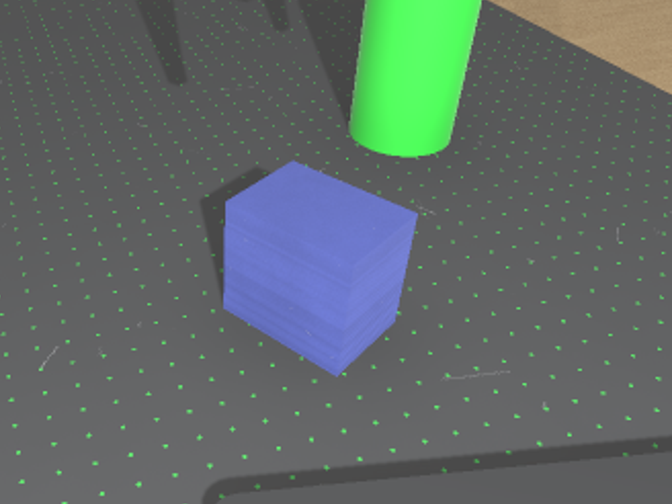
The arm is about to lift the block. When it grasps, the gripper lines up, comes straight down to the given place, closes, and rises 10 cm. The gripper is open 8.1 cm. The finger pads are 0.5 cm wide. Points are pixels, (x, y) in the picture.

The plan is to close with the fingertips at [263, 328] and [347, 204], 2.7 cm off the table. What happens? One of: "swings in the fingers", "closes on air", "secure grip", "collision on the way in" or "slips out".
secure grip
